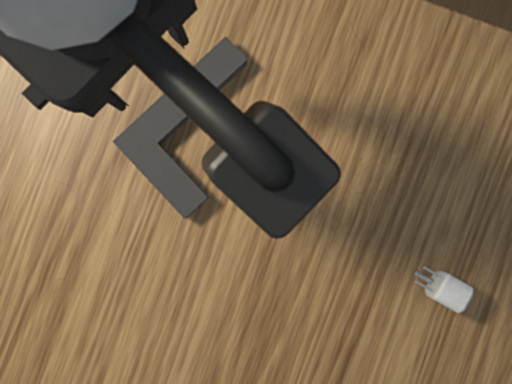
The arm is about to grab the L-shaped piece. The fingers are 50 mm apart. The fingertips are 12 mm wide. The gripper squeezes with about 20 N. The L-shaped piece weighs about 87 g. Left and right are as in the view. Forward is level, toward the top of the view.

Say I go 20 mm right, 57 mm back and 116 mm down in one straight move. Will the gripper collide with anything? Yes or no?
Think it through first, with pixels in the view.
Path of the gripper's tip: [149, 70] to [197, 168]
Height above the table: 122 mm to 5 mm
After 115 mm, a finger hits the L-shaped piece at [176, 187].
Answer: Yes
